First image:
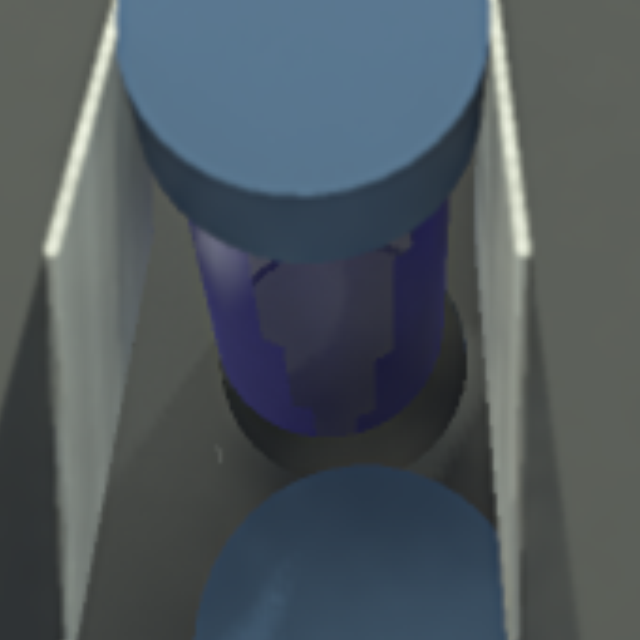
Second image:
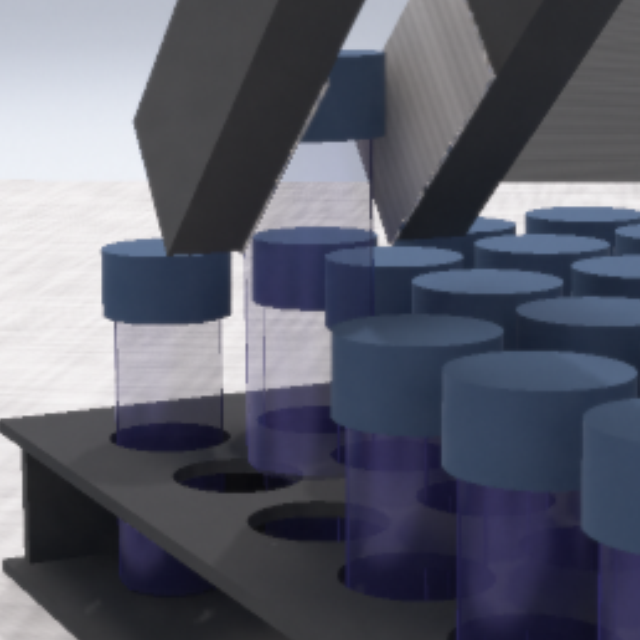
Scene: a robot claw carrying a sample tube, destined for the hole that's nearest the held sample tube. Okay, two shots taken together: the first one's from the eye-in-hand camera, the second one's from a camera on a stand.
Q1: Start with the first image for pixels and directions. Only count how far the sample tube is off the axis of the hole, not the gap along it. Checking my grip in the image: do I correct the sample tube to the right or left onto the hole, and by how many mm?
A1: Right, 1 mm
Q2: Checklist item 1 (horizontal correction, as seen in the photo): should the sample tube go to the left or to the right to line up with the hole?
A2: Right
